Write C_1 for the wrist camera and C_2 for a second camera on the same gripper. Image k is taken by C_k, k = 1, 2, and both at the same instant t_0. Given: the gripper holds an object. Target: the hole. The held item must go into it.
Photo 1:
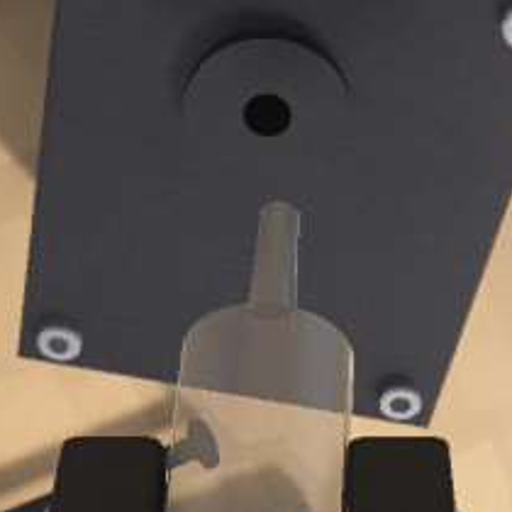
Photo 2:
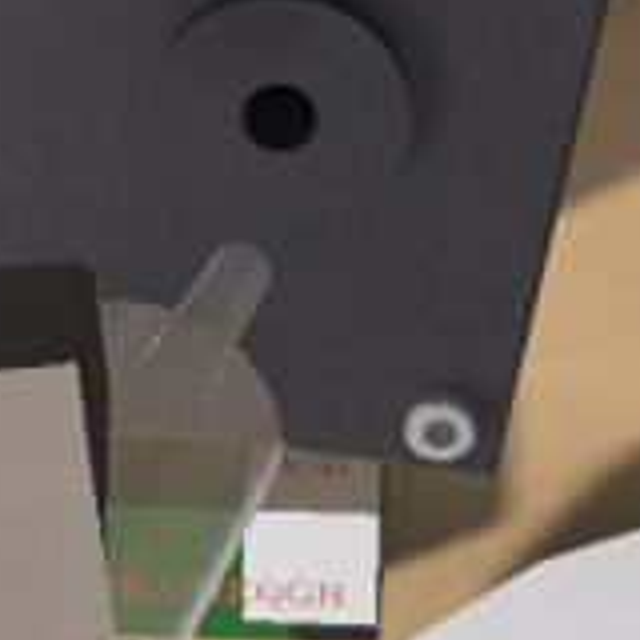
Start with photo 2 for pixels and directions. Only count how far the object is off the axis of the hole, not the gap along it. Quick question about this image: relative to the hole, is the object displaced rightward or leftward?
It's displaced leftward.
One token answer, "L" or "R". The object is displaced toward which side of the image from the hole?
L
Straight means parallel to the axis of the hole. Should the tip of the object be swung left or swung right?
It should be swung left.
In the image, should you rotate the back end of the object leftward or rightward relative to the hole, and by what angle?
Rightward, 13°
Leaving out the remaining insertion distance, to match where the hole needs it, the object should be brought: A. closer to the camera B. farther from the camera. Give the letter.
A
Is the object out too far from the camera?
Yes
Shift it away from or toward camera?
Toward
